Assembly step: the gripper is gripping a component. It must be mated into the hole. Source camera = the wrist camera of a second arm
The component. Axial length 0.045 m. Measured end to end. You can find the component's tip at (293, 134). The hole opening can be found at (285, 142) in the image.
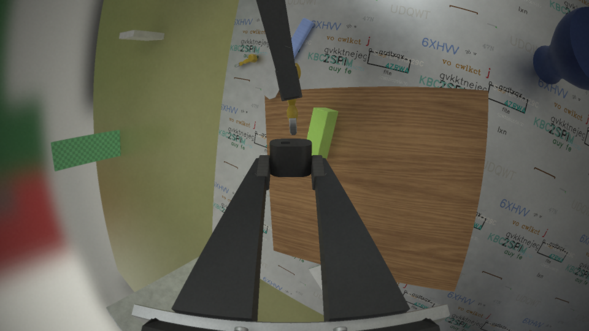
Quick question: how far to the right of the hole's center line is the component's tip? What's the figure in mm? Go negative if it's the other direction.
+5.0
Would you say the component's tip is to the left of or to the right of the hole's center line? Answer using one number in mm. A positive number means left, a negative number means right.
-5.0
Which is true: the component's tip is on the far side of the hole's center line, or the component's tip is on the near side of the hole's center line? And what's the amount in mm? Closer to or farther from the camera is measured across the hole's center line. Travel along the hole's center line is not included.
Unclear from this view: somewhere between 5.0 mm to the far side and 15.0 mm to the far side. A closer look or another angle would help.
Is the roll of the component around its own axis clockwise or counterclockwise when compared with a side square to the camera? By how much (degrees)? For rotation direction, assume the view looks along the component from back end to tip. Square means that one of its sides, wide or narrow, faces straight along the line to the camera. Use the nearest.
Can't tell exactly from this view: somewhere between 56 degrees clockwise and 8 degrees counterclockwise. A closer look or another angle would help.
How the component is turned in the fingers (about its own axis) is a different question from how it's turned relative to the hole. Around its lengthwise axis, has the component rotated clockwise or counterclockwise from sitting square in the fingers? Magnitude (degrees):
Hard to tell from this view: somewhere between 25 degrees clockwise and 39 degrees counterclockwise. A closer look or another angle would help.
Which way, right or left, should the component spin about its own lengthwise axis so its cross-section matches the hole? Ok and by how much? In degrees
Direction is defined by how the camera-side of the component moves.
Hard to tell from this view: probably between 27 degrees left and 37 degrees right. A closer look or another angle would help.
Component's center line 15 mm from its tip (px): (292, 111)
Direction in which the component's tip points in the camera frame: [0.06, 0.93, 0.37]
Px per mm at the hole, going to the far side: 0.4
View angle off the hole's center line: 75 degrees
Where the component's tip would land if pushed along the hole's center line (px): (293, 137)
